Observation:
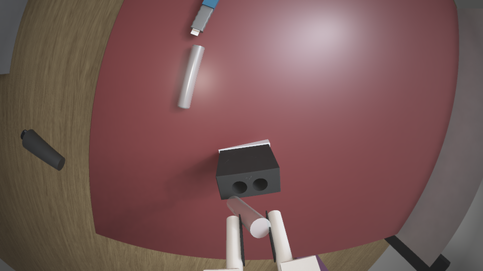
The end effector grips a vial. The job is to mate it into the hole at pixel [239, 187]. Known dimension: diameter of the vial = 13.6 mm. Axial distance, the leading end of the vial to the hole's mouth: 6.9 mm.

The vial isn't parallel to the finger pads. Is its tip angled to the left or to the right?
left
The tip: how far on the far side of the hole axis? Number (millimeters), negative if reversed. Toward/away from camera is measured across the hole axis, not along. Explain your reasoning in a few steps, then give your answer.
Tip at [233, 202], hole at [239, 187]
Gap along the axis ≈ 6.9 mm
Pushed straight in, it lands at [233, 198]
Its miss has a component of 10.5 px further from the camera
Scale that way ≈ 0.83 px/mm
Offset = 10.5 / 0.83 = 12.7 mm
Answer: 12.7
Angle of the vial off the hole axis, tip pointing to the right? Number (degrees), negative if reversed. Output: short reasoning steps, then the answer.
Tip at [233, 202]
50 mm back along its center line: [251, 220]
If it were straight, that would be at [233, 244]
The difference has a component of 18.3 px to the right
At about 1.42 px/mm, that's 18.3 / 1.42 = 12.9 mm
Its tail end leans asin(12.9 / 50) = 15° that way, so its tip points to the left
Answer: -15
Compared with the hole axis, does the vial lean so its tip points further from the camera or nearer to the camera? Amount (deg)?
25 deg further
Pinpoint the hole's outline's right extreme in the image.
[247, 187]
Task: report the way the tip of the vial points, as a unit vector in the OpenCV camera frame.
[-0.29, 0.10, 0.95]
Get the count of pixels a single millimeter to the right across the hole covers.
1.1
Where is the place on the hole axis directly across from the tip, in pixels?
[239, 192]
